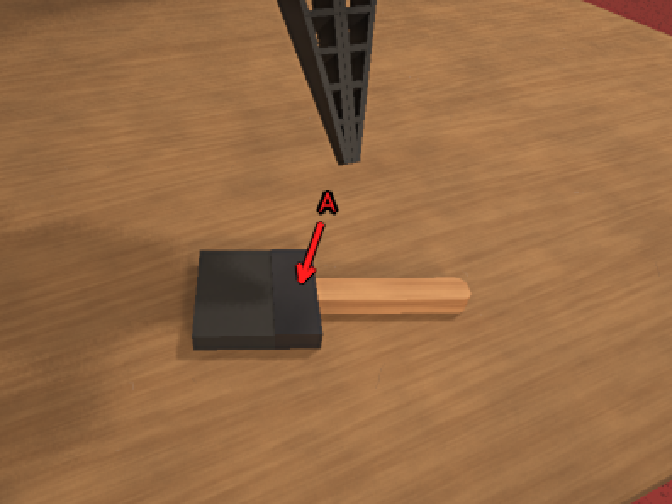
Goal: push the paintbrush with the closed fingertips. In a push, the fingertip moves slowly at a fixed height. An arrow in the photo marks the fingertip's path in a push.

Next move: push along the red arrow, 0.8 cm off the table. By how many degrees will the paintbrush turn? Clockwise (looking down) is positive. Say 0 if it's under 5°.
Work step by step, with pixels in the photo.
The push goes from (320, 224) to (301, 280).
In the photo, it goes mostly down.
The center of mass is at (299, 296).
The push's line passes through the center of mass.
Pushing down, through the center of mass, slides it with almost no turn.
Answer: 0
